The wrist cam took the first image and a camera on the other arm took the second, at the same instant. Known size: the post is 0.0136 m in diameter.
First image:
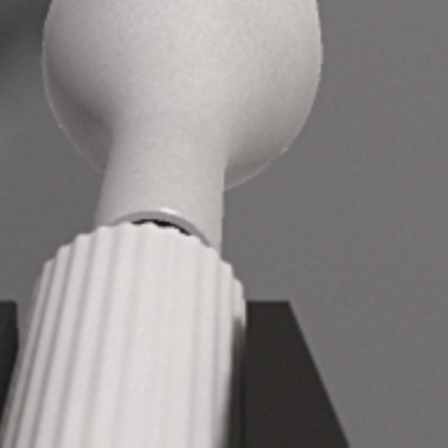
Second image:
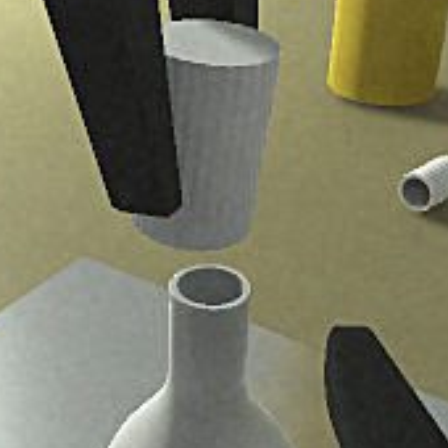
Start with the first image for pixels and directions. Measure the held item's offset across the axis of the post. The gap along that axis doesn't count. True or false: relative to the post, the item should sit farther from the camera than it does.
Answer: True

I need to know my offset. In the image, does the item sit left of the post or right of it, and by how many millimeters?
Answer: Left of it, 0.6 mm

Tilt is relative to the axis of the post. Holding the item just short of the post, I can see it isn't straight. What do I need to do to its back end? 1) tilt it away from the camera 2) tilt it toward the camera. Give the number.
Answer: 2

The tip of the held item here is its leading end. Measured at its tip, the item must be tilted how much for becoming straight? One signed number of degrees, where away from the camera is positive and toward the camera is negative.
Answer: +5°
